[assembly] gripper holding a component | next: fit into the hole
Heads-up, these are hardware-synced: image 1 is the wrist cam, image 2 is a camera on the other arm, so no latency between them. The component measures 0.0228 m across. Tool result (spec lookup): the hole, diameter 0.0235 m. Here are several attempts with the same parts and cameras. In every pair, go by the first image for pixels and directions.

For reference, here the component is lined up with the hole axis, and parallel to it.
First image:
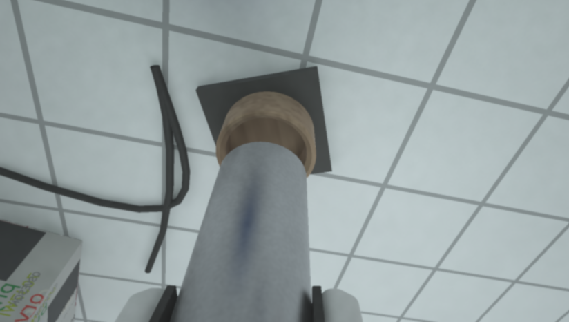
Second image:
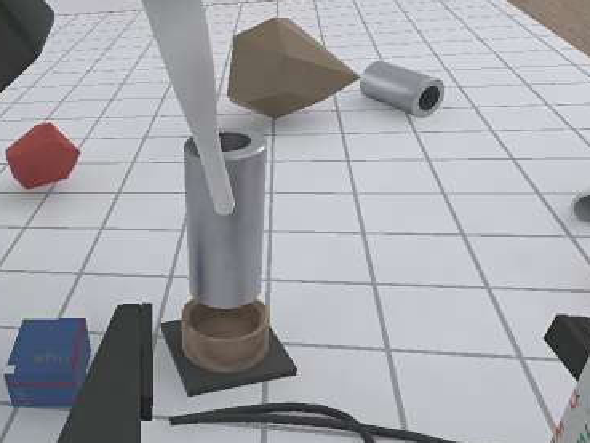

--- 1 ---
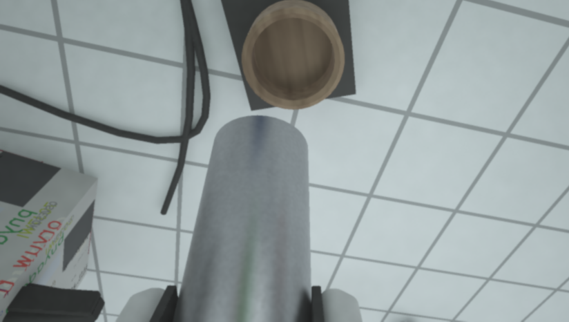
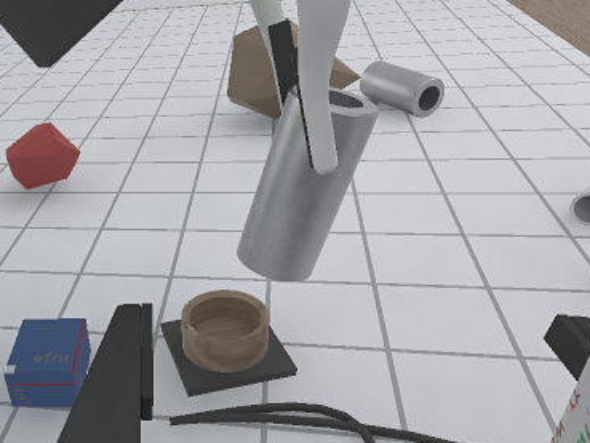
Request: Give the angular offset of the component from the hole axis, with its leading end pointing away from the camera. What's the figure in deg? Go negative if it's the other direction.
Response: -15
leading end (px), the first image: (261, 150)
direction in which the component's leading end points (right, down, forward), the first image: [0.01, -0.76, 0.65]

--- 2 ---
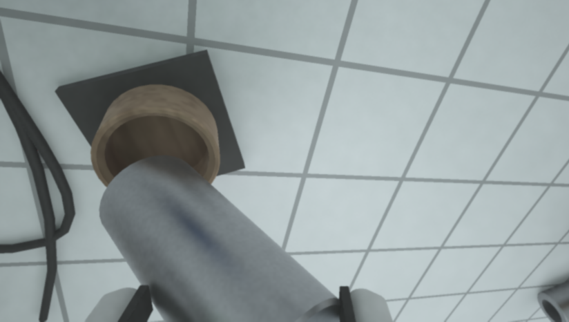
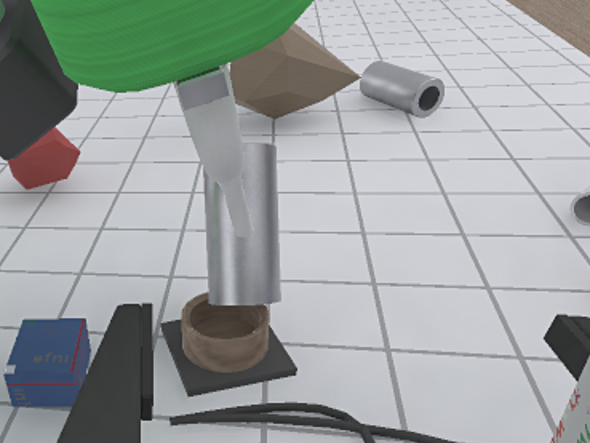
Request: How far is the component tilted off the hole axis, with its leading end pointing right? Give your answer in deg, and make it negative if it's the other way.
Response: -29
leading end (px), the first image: (152, 198)
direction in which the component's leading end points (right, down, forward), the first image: [-0.69, -0.44, 0.58]

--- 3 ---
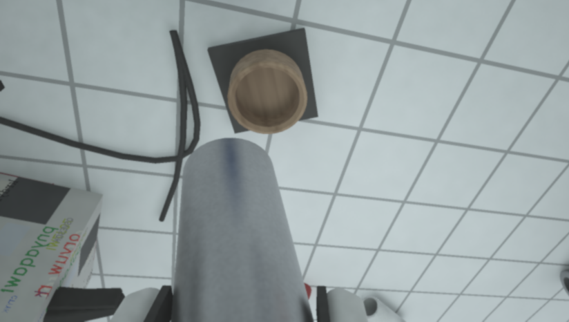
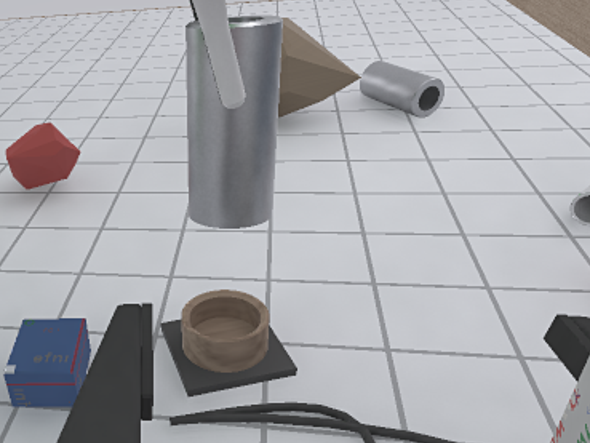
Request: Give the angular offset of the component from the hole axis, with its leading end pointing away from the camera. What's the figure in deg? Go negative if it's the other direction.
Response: -1
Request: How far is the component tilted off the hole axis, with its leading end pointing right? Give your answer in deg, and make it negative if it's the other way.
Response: -7
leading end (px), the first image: (229, 175)
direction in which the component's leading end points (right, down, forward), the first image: [-0.21, -0.59, 0.78]

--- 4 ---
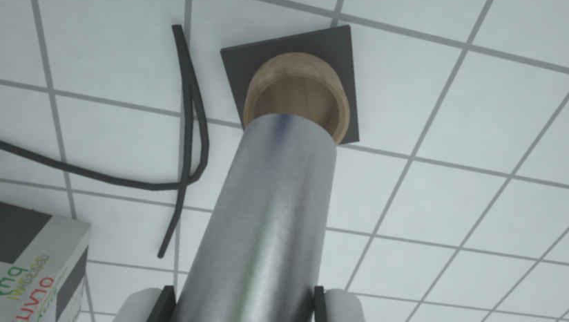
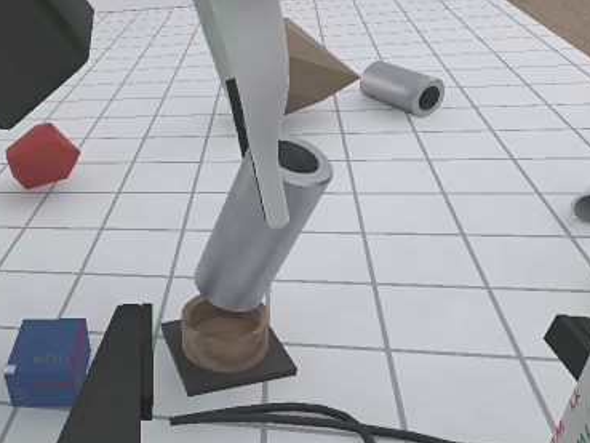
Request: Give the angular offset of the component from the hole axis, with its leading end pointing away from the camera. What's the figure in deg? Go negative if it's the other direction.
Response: -18
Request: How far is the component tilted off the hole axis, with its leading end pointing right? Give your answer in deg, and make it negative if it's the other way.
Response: 13
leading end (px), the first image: (289, 148)
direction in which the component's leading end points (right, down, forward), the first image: [0.19, -0.77, 0.61]

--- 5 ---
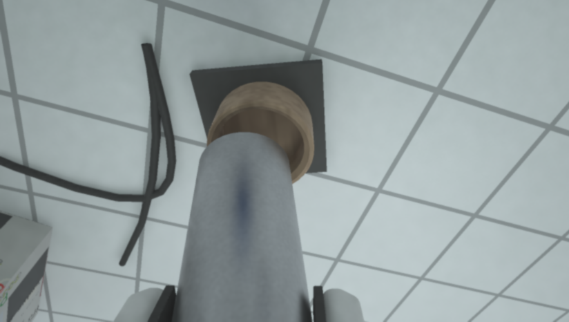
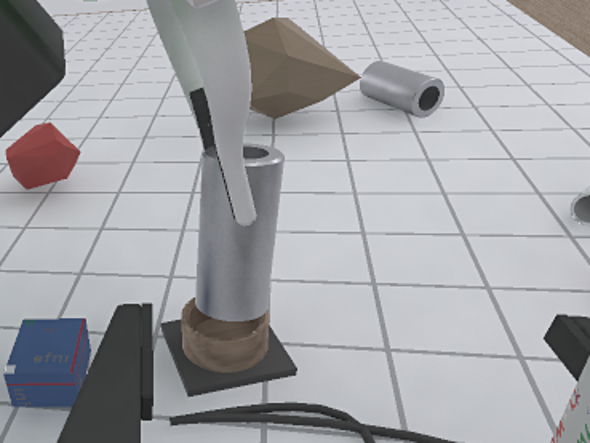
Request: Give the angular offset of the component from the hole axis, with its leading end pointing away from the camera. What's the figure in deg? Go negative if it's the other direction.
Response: -4
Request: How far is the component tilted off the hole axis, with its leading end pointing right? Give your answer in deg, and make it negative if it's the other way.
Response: -7
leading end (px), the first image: (244, 168)
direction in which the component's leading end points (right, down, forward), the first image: [-0.11, -0.63, 0.77]
